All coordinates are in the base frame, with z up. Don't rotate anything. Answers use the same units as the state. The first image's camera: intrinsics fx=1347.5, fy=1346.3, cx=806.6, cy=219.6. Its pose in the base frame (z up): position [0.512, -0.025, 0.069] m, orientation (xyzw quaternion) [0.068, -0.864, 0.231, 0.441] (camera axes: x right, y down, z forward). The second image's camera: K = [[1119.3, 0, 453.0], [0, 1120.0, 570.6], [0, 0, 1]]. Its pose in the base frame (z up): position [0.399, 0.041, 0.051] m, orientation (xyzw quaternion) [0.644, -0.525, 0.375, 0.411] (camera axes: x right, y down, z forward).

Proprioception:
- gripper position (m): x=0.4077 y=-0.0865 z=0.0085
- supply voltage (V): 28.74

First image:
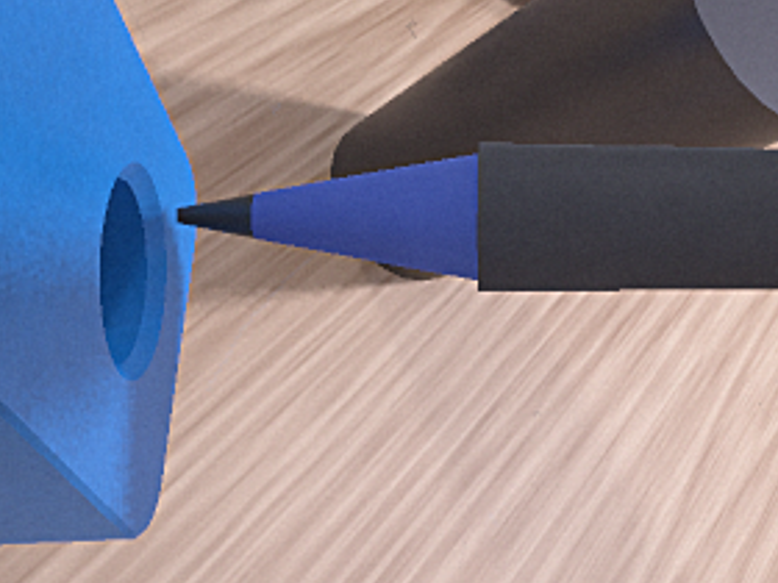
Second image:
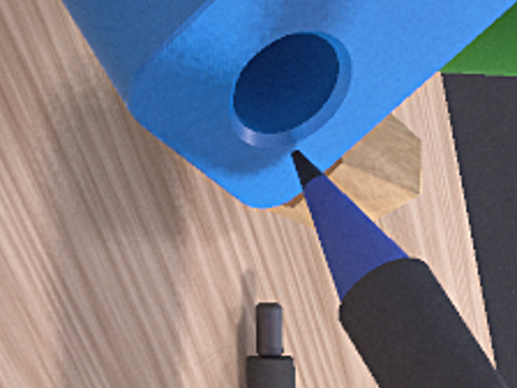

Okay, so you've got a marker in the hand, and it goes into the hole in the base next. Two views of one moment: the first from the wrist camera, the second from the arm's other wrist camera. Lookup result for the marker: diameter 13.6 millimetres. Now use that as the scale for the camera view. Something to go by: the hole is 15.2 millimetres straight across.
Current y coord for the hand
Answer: -0.0865 m
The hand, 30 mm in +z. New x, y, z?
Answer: x=0.4077 y=-0.0865 z=0.0385
